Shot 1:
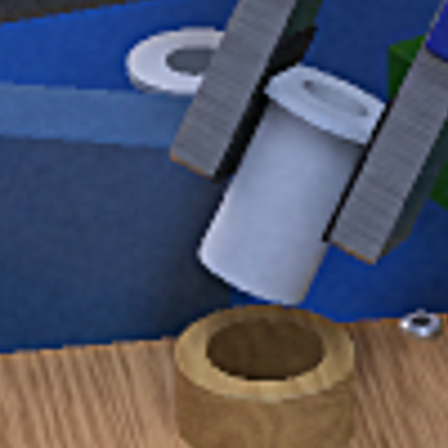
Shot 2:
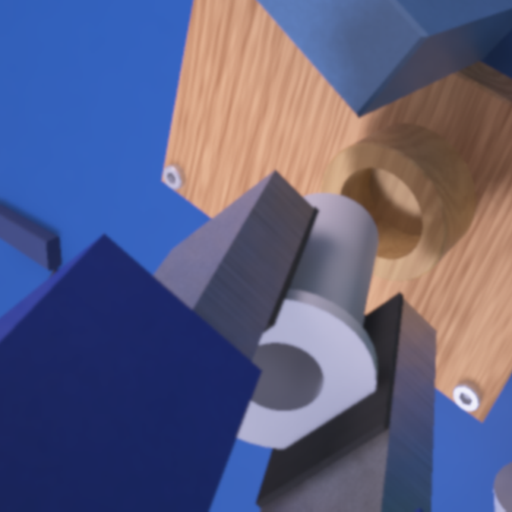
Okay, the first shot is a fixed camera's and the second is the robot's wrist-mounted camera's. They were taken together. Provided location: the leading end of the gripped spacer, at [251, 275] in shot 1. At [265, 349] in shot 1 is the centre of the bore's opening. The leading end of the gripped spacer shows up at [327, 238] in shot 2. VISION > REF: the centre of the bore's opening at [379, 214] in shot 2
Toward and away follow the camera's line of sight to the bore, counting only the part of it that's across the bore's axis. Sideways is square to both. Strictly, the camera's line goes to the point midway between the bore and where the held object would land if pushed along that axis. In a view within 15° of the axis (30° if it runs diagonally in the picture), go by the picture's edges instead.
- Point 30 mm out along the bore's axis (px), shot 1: [264, 179]
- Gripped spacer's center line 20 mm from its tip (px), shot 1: [305, 161]
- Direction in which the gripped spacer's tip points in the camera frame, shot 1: [-0.38, 0.88, 0.29]
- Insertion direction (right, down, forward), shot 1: [0.06, 0.89, 0.45]
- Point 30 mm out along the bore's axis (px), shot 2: [266, 298]
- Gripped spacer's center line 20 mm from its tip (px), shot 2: [300, 318]
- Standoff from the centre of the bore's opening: 13 mm
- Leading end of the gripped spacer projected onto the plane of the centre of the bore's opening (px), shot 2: [371, 206]
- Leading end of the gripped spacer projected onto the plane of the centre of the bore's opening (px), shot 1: [251, 350]
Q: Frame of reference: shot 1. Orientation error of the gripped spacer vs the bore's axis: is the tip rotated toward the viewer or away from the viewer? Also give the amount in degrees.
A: Toward, 12°
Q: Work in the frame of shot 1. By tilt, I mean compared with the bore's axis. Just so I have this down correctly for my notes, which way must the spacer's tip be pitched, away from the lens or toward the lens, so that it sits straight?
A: Away
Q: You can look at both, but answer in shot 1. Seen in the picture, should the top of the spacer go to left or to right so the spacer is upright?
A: left
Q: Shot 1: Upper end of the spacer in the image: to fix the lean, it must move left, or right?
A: left
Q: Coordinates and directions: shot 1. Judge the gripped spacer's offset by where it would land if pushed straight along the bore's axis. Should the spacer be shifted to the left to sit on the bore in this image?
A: No
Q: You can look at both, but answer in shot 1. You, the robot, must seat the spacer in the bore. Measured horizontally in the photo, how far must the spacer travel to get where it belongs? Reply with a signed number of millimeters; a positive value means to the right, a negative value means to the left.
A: +2 mm
